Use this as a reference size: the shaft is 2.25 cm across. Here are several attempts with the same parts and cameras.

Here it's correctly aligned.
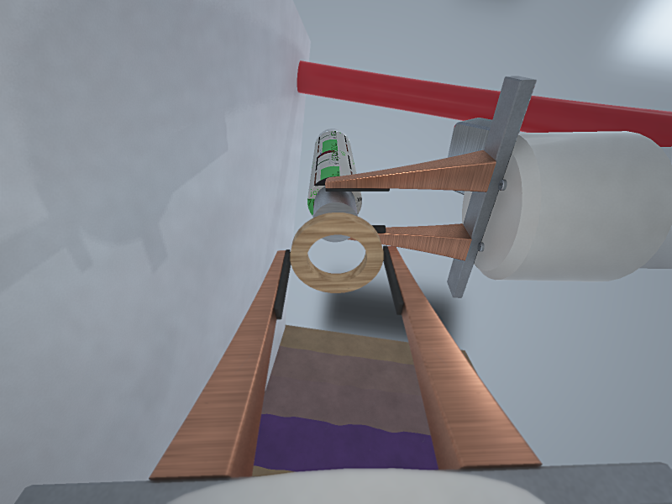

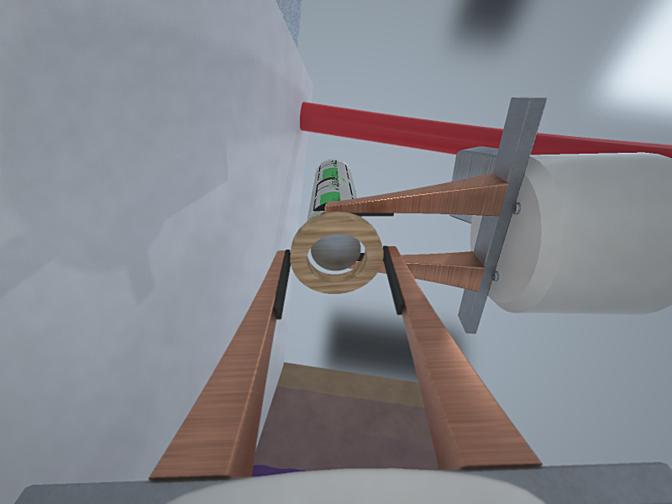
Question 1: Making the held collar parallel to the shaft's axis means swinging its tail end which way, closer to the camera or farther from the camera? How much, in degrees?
closer, 5 deg
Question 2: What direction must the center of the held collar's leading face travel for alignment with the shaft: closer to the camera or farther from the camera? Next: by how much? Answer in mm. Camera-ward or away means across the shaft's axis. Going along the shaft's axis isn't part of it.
farther, 3.1 mm

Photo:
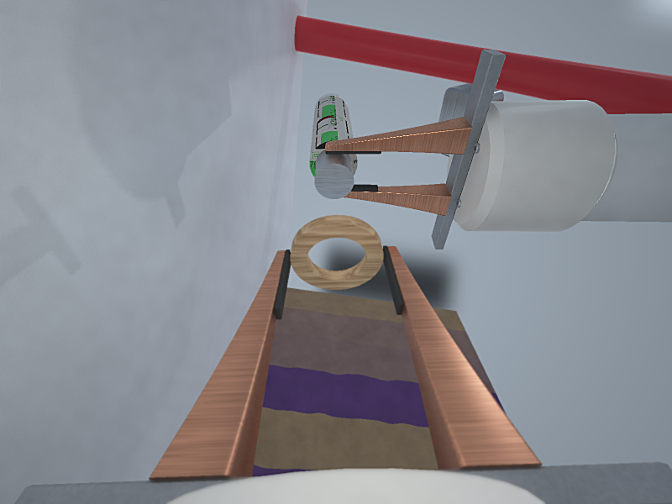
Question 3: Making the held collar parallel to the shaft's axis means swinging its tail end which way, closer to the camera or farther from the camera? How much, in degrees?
0 deg
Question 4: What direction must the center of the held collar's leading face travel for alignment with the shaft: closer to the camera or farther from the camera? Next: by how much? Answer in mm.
closer, 0.3 mm

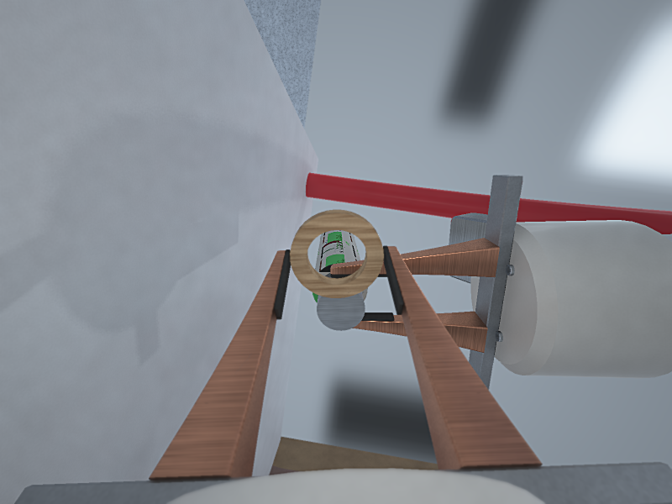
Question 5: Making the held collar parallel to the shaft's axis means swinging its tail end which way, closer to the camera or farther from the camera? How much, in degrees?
closer, 6 deg
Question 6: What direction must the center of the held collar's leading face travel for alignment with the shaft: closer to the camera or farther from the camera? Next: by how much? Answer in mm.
farther, 28.8 mm

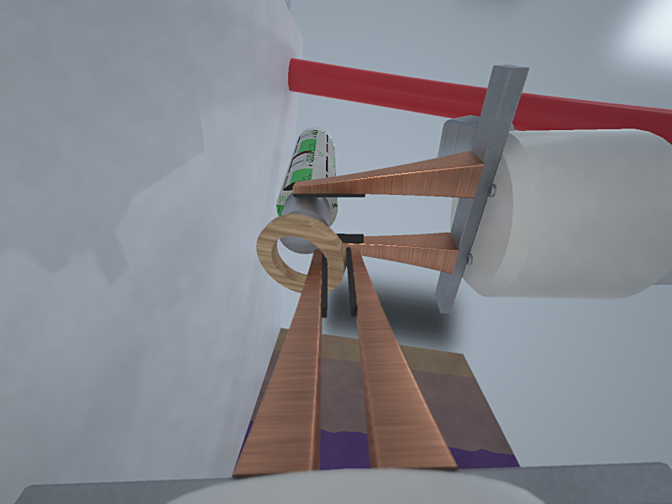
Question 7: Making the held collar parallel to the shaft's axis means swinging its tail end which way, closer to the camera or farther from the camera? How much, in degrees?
closer, 4 deg
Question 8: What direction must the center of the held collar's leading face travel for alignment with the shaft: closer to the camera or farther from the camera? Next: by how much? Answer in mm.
closer, 4.9 mm

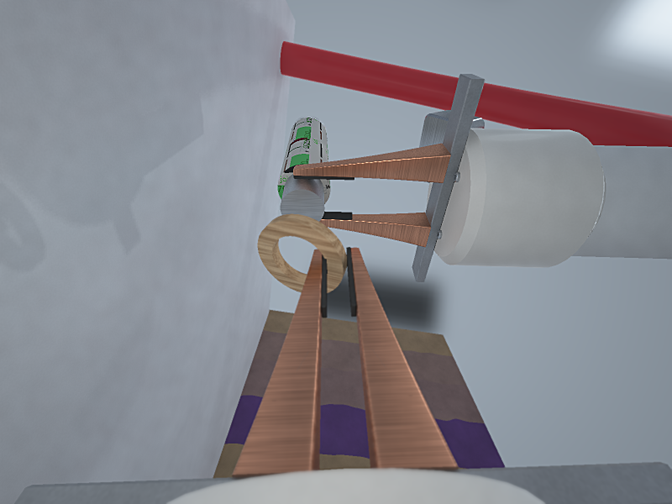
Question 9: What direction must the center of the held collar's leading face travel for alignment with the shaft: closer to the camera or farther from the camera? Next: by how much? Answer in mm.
closer, 0.6 mm

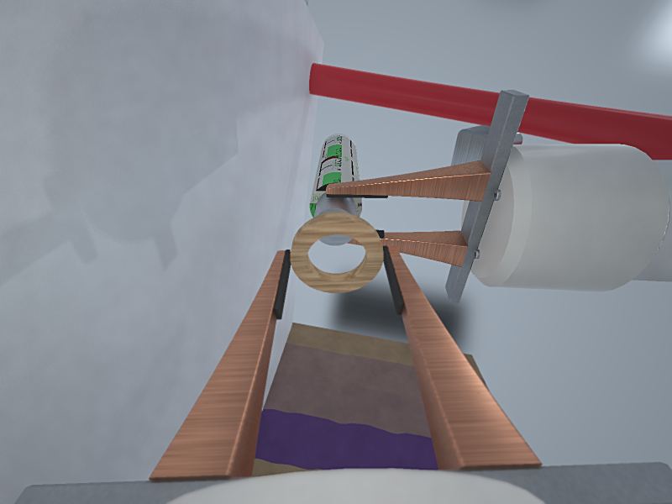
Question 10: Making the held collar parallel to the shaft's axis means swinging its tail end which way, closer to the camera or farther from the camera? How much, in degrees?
0 deg
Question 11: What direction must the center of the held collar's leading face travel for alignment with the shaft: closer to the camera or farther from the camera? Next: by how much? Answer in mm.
farther, 5.1 mm

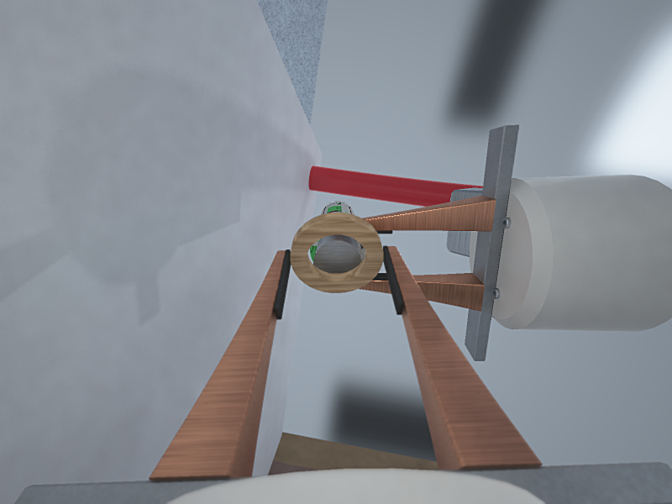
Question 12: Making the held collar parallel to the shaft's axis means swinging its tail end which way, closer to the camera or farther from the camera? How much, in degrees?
closer, 20 deg
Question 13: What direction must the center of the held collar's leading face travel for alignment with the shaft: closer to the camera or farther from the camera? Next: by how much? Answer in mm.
farther, 9.2 mm
